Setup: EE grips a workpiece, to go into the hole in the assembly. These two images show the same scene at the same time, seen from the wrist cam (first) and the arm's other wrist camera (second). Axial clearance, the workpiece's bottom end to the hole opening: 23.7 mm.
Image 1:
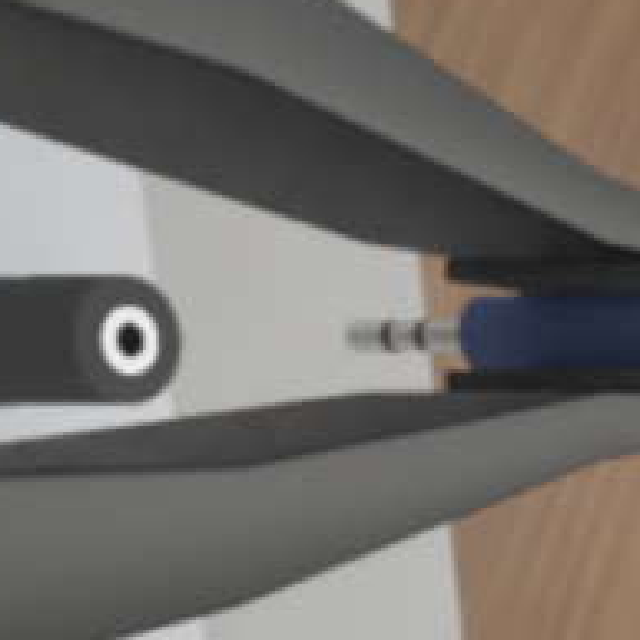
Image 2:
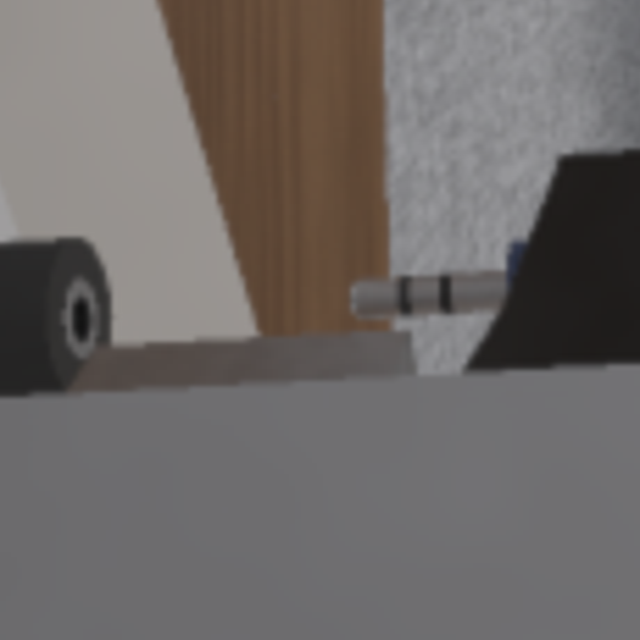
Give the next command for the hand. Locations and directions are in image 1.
It's lined up and straight, so push it straight in.
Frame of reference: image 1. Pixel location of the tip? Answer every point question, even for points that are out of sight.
[351, 336]
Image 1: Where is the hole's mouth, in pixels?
[130, 340]
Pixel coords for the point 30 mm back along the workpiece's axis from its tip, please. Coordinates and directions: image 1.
[632, 333]
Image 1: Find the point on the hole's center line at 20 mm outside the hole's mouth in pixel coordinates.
[316, 339]
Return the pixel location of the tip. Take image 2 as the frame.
[354, 300]
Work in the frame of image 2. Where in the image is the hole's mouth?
[80, 319]
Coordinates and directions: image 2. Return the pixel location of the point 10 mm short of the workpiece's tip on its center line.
[470, 292]
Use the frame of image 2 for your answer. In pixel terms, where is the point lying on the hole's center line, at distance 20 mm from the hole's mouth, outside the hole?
[311, 305]
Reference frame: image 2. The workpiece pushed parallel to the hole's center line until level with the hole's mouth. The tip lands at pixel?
[80, 316]
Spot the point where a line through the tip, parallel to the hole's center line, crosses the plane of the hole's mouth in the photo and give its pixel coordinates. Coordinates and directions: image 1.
[130, 337]
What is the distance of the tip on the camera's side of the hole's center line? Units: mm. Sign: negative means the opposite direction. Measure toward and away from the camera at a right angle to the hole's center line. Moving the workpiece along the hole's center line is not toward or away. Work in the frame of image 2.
0
